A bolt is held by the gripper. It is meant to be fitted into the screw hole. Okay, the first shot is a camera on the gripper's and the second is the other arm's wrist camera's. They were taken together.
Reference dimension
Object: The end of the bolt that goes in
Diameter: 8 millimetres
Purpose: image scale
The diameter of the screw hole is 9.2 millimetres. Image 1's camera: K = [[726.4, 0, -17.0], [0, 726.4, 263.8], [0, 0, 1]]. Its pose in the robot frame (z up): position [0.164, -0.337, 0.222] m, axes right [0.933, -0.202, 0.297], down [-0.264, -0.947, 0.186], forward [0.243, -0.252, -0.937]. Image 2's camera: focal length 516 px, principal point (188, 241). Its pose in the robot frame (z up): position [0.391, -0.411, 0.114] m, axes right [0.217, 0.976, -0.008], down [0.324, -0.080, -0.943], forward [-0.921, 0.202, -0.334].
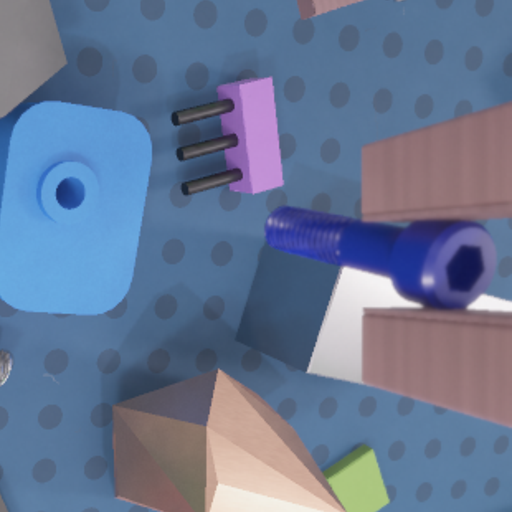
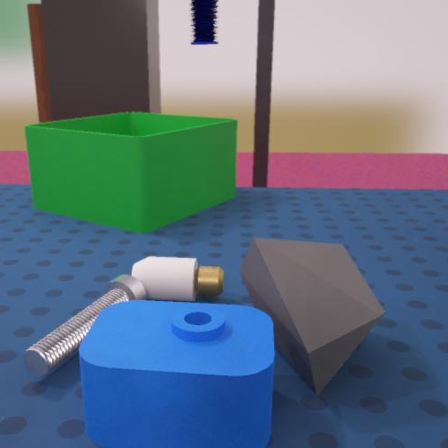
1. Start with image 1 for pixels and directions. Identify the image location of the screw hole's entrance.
(70, 193)
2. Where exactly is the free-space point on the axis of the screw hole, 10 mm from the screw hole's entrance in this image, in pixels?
(85, 196)
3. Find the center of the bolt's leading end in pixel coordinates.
(281, 227)
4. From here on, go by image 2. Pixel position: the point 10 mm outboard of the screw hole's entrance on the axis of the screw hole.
(197, 290)
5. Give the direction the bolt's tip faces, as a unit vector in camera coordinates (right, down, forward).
[0.03, 0.94, 0.34]
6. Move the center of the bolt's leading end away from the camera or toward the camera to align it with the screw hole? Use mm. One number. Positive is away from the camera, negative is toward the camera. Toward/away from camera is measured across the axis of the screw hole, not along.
+2.5
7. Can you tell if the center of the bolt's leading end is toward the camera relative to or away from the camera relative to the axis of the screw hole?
toward
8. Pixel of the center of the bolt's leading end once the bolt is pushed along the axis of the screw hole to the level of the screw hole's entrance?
(203, 322)
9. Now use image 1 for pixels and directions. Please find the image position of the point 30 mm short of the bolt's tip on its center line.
(433, 261)
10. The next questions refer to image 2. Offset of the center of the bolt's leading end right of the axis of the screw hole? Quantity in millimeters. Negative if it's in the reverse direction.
+2.0
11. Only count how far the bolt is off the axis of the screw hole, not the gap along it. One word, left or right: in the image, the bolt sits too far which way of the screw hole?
right
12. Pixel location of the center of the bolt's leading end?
(204, 44)
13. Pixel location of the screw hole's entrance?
(197, 318)
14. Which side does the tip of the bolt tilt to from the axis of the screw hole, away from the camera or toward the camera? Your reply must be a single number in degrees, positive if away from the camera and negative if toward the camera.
+1
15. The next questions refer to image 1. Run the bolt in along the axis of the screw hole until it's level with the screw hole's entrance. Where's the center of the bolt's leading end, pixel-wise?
(78, 186)
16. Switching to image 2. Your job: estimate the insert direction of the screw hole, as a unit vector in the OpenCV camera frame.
[0.01, 0.94, 0.33]
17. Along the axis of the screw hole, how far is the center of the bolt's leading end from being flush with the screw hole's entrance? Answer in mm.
84.5 mm
